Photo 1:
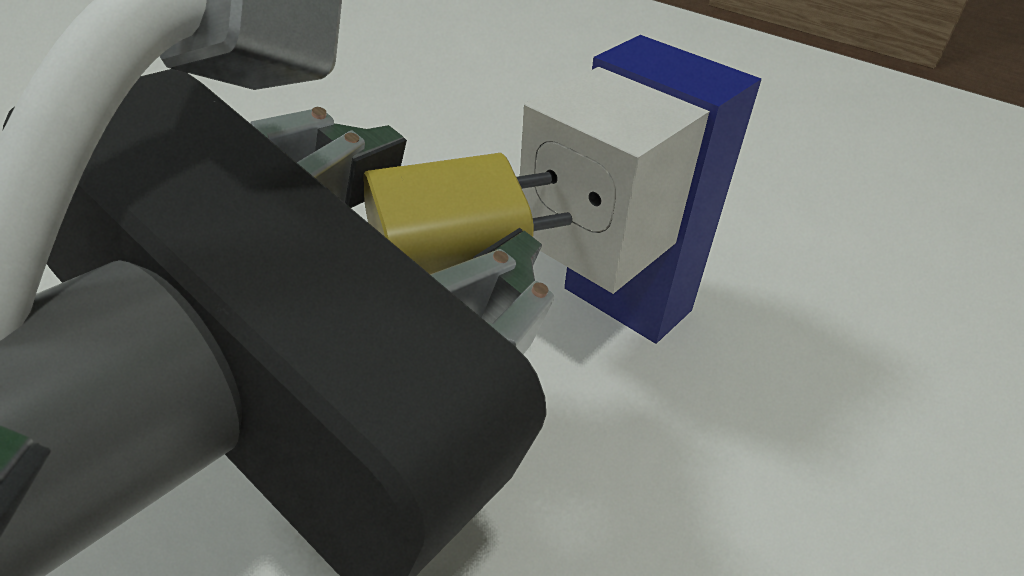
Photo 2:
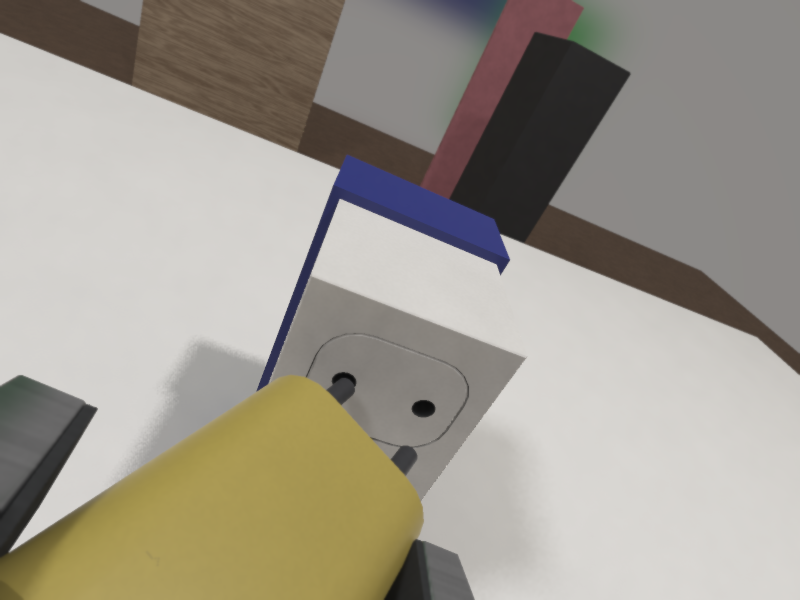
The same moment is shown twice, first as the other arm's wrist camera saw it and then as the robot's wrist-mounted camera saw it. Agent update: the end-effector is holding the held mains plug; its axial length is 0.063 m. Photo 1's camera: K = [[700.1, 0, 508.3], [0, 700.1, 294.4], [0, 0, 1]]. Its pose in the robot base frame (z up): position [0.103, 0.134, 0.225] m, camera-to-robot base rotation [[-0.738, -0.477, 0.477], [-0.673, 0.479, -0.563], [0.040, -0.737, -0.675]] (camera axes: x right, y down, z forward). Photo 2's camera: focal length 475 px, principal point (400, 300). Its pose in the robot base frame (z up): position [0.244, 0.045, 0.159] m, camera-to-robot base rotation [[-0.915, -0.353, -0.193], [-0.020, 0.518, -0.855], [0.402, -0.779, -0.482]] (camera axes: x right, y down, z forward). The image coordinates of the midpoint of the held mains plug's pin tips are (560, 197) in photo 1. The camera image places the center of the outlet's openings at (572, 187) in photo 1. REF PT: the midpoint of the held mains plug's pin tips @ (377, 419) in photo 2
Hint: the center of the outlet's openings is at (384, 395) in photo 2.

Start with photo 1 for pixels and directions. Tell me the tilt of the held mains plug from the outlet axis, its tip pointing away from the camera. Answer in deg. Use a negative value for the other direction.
-18
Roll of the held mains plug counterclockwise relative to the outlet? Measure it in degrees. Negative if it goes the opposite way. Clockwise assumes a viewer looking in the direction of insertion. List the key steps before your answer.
Across its tip, its midline runs from (548, 173) to (572, 222)
Matched to the outlet, that would run from (546, 179) to (573, 216)
So it's rolled about 13° clockwise
Answer: -13
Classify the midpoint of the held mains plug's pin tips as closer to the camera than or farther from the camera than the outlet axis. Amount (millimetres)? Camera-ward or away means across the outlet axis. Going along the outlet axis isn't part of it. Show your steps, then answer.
Photo 1: tip at (560, 197), outlet at (572, 187)
Photo 2: tip at (377, 419), outlet at (384, 395)
Let g be the gap along the axis, d the offset away from photo 1's camera, and s the offset downward in photo 1
s ≈ 0.6 mm
In photo 1 it looks 5.5 mm out along the axis: 0.73 g + 0.69 d = 5.5
In photo 2 it looks -1.1 mm across the axis (right is positive): -0.87 d + 0.49 s = -1.1
Solving: g = 6.0 mm, d = 1.6 mm
Answer: farther, 1.6 mm
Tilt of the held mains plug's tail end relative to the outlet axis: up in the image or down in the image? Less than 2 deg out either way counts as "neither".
up
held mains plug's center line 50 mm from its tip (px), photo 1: (417, 221)
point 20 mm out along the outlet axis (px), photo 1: (534, 211)
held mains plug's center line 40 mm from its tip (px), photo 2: (242, 562)
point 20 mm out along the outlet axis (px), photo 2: (379, 470)
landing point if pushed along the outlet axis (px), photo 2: (379, 399)
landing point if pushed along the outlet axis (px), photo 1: (571, 190)
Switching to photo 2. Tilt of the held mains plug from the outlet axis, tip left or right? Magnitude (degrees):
right, 25 deg
